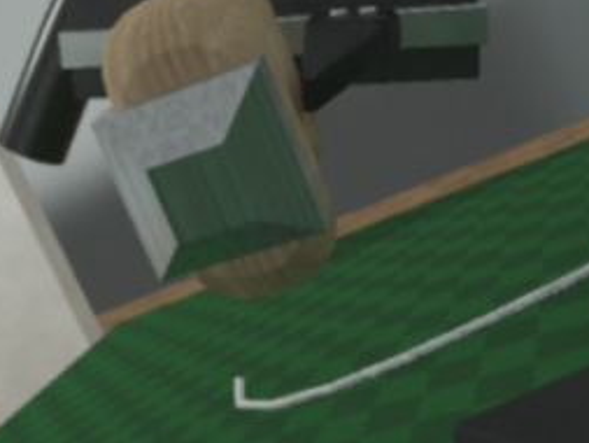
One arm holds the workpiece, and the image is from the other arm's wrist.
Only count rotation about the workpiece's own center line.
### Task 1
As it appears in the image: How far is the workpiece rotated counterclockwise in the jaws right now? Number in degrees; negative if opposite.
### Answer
18
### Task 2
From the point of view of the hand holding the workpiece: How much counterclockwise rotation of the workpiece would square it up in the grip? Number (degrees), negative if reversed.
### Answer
18
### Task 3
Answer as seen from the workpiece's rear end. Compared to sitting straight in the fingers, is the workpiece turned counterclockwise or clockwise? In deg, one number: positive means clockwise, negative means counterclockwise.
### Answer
18
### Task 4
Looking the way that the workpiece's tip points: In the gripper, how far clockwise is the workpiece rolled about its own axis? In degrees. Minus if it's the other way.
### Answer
18
